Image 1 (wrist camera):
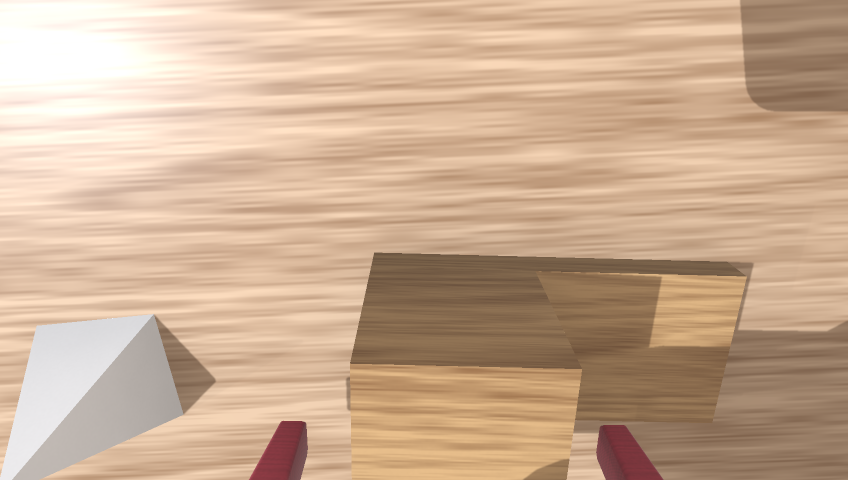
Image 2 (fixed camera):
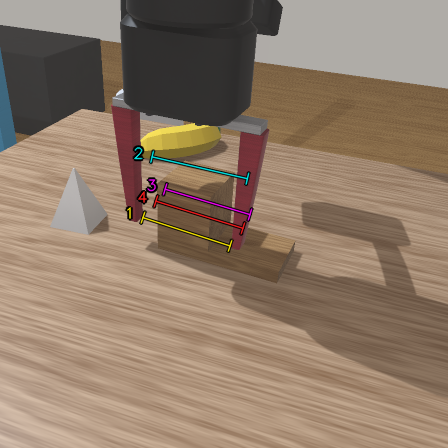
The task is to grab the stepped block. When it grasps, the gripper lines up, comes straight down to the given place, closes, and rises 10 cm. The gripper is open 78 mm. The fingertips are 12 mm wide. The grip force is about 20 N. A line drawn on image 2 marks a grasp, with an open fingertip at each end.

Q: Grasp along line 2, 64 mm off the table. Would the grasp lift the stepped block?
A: No.
